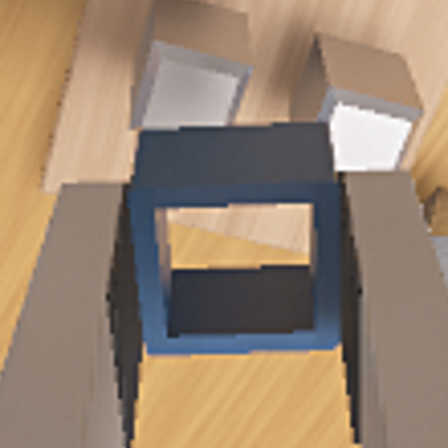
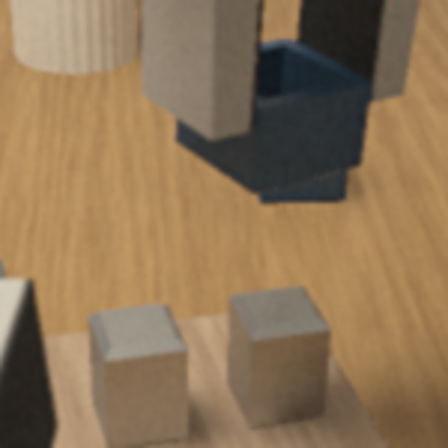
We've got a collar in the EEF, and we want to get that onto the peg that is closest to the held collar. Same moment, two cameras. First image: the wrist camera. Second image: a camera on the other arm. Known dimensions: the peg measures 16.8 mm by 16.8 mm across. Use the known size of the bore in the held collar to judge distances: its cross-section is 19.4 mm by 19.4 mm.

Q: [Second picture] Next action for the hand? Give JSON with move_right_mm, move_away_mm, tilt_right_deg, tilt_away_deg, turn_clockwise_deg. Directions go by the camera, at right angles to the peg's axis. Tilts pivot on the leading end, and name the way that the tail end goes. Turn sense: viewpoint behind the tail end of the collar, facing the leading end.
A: {"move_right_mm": 3.8, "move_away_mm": 5.6, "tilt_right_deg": -2, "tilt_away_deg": -1, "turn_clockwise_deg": 20}
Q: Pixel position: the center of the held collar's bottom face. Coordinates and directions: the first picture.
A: (237, 207)
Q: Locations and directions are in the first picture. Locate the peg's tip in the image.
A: (189, 103)
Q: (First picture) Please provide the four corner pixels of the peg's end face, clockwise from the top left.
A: (161, 58), (239, 78), (216, 146), (141, 128)
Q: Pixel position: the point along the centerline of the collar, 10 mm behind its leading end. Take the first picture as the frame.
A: (237, 246)
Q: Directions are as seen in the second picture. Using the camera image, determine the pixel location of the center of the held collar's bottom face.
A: (267, 153)
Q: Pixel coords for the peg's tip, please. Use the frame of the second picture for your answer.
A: (279, 305)
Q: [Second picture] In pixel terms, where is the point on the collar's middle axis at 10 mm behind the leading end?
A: (272, 103)
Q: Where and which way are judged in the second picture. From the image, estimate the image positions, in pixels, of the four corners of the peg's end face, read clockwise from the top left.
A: (240, 293), (299, 285), (320, 318), (258, 326)
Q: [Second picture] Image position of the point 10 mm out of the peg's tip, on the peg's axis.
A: (282, 263)
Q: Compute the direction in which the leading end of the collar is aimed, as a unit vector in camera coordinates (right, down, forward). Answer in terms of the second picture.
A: [-0.07, 0.83, 0.55]
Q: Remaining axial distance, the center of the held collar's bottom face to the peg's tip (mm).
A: 36.5 mm
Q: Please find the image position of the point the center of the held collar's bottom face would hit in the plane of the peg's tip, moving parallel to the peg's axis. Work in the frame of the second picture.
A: (260, 319)
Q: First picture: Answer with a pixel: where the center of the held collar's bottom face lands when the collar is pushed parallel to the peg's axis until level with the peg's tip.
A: (228, 90)
